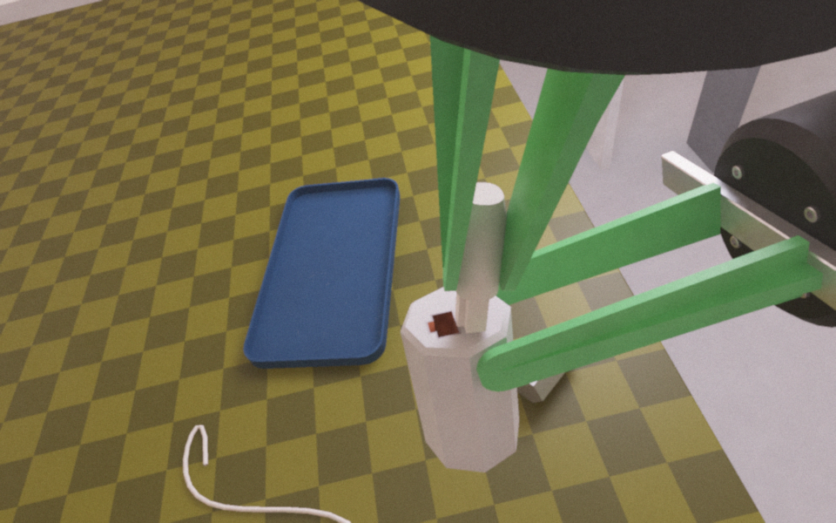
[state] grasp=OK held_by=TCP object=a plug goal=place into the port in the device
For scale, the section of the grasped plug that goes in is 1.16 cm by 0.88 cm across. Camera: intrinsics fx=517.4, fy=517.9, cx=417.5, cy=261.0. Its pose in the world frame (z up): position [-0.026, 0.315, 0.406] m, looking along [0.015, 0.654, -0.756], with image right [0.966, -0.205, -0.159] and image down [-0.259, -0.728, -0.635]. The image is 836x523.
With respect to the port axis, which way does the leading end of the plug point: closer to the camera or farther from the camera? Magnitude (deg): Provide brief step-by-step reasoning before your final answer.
Leading end at x=472, y=320
30 mm back along its center line: x=478, y=248
If it were straight, that would be at x=462, y=245
The difference has a component of 3.8 px closer to the camera
At about 1.76 px/mm, that's 3.8 / 1.76 = 2.2 mm
Its rear end leans asin(2.2 / 30) = 4° that way, so its leading end points farther from the camera
Final answer: 4 degrees farther
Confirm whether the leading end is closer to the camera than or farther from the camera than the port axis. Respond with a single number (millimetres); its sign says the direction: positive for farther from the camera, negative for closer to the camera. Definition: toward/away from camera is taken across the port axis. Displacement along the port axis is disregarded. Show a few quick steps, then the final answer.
Leading end at x=472, y=320, port at x=445, y=324
Gap along the axis ≈ 1.5 mm
Pushed straight in, it lands at x=472, y=324
Its miss has a component of 3.8 px closer to the camera
Scale that way ≈ 1.92 px/mm
Offset = 3.8 / 1.92 = 2.0 mm
Final answer: -2.0
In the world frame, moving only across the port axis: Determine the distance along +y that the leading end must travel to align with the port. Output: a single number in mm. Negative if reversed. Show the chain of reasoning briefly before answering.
Move right ≈ -9.3 mm, along [0.99, -0.14, -0.02]
Move farther from the camera ≈ 2.0 mm, along [0.13, 0.95, -0.28]
y: -9.3 × -0.14 + 2.0 × 0.95 = 3.2 mm
Final answer: 3.2
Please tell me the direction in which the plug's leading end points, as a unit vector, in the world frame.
[-0.19, -0.18, -0.96]
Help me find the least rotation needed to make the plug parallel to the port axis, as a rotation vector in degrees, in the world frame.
[-5, -8, 2]
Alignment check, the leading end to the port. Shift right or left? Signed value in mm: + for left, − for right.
9.3
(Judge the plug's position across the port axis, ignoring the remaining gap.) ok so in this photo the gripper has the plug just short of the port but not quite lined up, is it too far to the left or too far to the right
too far to the right
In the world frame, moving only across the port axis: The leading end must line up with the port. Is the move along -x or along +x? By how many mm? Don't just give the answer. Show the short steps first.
Move right ≈ -9.3 mm, along [0.99, -0.14, -0.02]
Move farther from the camera ≈ 2.0 mm, along [0.13, 0.95, -0.28]
x: -9.3 × 0.99 + 2.0 × 0.13 = -8.9 mm
Final answer: 8.9 mm -x
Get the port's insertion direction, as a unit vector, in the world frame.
[-0.06, -0.28, -0.96]
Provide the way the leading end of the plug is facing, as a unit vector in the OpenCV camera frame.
[0.00, 0.80, 0.61]
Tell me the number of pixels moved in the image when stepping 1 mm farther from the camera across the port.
1.9
